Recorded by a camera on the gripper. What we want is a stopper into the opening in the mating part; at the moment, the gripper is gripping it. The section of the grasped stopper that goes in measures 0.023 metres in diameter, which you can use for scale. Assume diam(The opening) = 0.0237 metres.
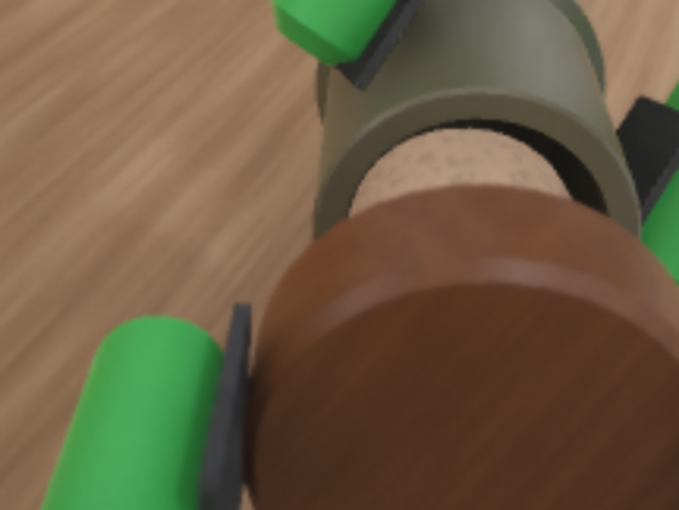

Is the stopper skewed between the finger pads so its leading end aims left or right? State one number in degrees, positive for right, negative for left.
0

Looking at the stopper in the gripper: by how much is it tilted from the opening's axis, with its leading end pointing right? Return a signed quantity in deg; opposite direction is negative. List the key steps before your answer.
Leading end at [461, 224]
20 mm back along its center line: [477, 400]
If it were straight, that would be at [476, 391]
The difference has a component of 0.0 px right
At about 14.2 px/mm, that's 0.0 / 14.2 = 0.0 mm
Its rear end leans asin(0.0 / 20) = 0° that way
Answer: 0

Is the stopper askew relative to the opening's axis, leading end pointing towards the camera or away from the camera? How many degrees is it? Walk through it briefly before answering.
If it were straight, the stopper would be seen about 34° from end-on
It's seen about 37° from end-on
Its rear end leans 37 - 34 = 3° away from the camera, so its leading end points towards the camera
Answer: 3° towards

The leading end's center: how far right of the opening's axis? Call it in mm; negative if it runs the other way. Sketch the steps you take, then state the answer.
Leading end at [461, 224], opening at [476, 237]
Gap along the axis ≈ 1.6 mm
Pushed straight in, it lands at [460, 213]
Its miss has a component of 14.1 px left
Scale that way ≈ 11.32 px/mm
Offset = 14.1 / 11.32 = 1.2 mm
Answer: -1.2

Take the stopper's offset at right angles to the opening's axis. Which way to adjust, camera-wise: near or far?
Far.

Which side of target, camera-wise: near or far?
Near.
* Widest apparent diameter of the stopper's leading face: 221 px
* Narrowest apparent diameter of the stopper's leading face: 186 px
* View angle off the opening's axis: 35°
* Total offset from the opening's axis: 2.8 mm
